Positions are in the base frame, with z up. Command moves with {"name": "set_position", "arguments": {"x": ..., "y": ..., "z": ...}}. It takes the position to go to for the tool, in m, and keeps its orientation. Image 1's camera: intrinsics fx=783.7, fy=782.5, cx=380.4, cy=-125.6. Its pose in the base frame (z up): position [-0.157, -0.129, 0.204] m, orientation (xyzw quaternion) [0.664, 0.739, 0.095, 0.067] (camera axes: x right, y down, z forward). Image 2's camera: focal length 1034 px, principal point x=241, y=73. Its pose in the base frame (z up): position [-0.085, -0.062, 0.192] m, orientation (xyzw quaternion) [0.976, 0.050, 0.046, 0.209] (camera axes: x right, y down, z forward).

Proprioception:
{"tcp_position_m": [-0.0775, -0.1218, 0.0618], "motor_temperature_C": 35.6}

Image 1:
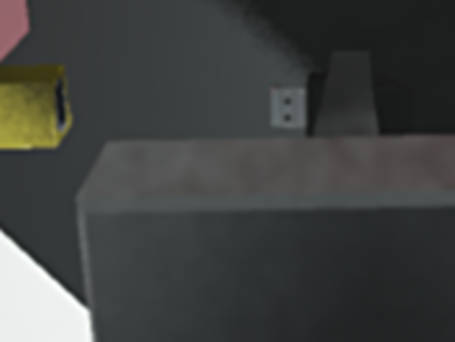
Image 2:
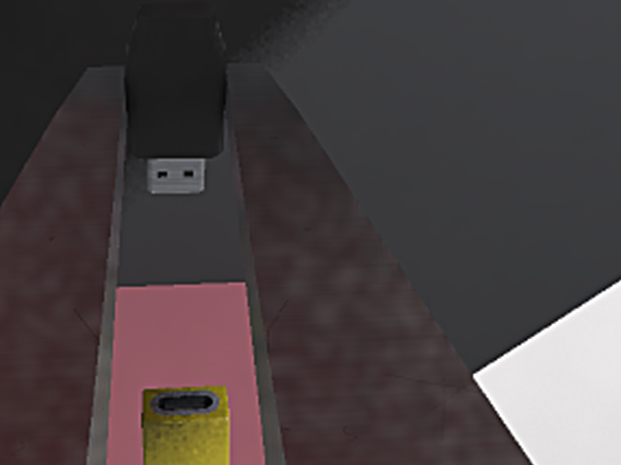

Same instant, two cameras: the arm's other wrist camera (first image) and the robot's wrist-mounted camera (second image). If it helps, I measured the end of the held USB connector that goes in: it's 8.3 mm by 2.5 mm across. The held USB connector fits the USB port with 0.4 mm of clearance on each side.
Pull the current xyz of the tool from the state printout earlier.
[-0.0775, -0.1218, 0.0618]
